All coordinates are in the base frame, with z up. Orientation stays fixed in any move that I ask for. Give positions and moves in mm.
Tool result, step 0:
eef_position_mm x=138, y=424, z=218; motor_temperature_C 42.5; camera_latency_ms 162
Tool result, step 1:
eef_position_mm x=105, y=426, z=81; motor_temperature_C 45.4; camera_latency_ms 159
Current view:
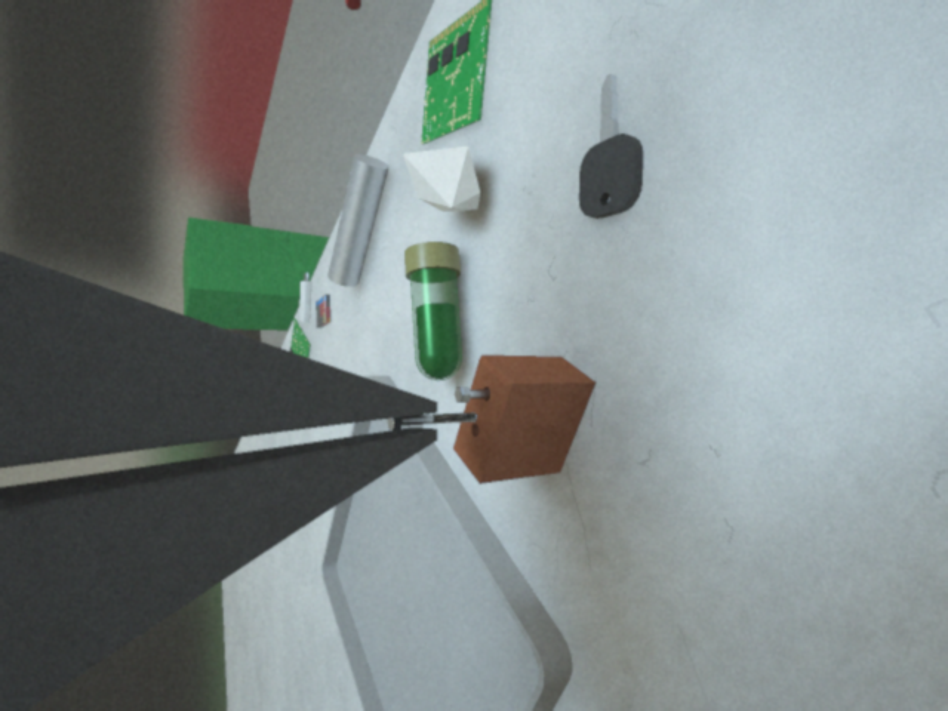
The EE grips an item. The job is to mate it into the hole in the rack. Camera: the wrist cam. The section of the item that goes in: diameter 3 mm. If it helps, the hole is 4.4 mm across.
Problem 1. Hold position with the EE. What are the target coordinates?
x=105, y=426, z=81
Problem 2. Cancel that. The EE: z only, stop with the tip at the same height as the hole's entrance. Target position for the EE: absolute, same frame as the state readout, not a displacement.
x=105, y=426, z=78
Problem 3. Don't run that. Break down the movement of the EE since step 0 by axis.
x=-33, y=2, z=-137
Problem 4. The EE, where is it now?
x=105, y=426, z=81
